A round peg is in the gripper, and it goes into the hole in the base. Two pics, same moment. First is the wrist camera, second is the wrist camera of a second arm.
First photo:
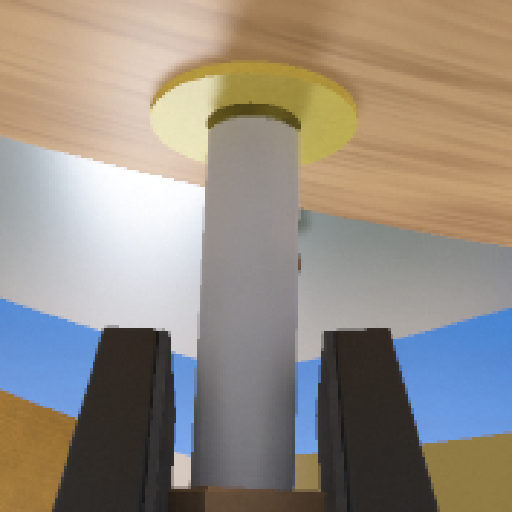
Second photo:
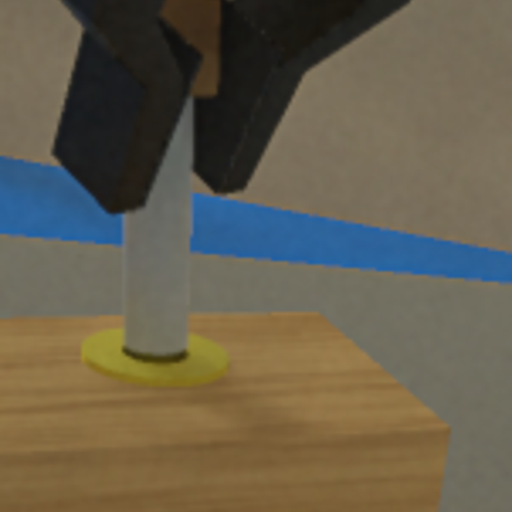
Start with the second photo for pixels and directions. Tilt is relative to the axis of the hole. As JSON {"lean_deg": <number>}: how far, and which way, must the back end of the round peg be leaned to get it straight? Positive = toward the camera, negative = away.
{"lean_deg": 3}
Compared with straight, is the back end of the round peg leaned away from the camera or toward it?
Away from the camera
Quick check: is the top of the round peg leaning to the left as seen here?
Yes.
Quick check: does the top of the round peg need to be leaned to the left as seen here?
No.
